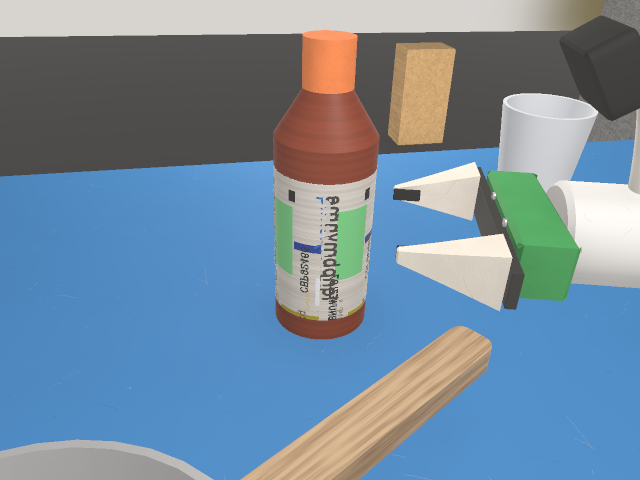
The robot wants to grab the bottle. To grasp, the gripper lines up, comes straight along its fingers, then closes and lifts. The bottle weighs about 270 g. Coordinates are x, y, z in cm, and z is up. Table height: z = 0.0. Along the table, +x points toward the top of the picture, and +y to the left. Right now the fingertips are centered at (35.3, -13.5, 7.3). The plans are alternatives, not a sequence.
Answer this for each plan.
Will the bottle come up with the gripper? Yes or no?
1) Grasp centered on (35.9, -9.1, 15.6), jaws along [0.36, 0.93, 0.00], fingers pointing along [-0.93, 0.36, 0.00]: Yes
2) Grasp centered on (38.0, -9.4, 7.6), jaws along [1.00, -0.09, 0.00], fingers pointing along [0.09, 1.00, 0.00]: No
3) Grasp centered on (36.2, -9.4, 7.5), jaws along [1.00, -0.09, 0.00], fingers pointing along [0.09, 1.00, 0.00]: Yes
